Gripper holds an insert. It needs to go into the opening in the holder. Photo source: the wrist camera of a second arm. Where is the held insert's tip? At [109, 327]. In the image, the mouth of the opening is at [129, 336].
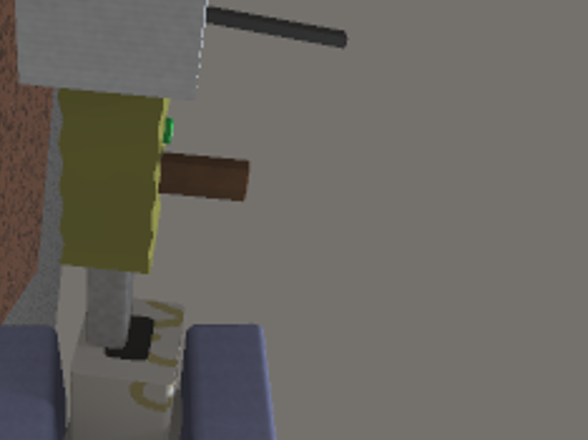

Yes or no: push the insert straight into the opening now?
No. Shift the insert 0.3 cm right and 0.1 cm towards the camera. Then guide it straight in.

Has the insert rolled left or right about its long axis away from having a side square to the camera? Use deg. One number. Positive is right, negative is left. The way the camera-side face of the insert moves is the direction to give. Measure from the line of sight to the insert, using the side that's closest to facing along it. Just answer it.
-6

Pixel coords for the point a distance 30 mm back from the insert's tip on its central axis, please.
[119, 80]

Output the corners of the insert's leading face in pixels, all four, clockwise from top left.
[94, 306], [132, 310], [124, 350], [84, 346]

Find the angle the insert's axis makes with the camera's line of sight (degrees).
50°

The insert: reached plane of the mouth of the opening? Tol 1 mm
yes

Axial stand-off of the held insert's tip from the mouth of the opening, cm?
0.0 cm

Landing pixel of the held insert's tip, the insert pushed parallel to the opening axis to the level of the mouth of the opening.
[109, 328]

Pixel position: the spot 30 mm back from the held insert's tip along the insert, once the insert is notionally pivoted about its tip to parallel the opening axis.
[117, 82]

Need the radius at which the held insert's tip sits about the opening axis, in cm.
0.3 cm
